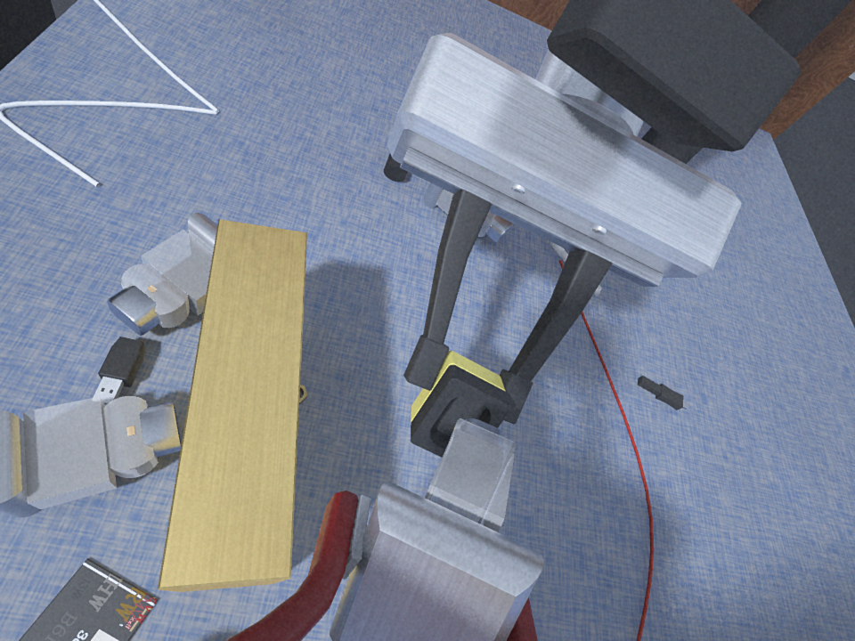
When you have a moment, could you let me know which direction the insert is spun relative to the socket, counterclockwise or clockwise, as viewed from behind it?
Counterclockwise

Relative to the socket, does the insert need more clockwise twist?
Yes.

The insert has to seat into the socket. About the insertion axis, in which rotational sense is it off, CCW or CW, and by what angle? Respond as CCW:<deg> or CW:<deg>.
CCW:12.4

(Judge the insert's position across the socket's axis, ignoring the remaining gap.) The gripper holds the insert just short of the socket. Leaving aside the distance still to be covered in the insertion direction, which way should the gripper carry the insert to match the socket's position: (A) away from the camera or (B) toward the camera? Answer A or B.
A

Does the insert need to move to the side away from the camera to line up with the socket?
Yes

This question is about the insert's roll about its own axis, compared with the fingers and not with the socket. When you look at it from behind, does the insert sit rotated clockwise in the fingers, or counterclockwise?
counterclockwise

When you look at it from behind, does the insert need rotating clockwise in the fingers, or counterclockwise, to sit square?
clockwise

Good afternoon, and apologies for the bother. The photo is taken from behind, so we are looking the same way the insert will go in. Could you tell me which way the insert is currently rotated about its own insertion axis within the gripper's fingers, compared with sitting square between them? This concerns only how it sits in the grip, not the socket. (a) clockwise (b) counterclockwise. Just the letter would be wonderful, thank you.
b

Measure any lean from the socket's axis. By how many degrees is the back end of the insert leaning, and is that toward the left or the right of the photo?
13.6°, toward the left.

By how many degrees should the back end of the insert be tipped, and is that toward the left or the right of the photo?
13.6°, toward the right.

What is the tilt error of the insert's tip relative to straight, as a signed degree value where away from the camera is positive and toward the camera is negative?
+11.3°

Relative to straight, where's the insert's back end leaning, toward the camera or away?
It's leaning toward the camera.

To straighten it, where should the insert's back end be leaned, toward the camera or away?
It should be leaned away from the camera.

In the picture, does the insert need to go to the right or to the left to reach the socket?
It needs to go to the left.

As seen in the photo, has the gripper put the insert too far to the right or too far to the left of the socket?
It has put it too far to the right.
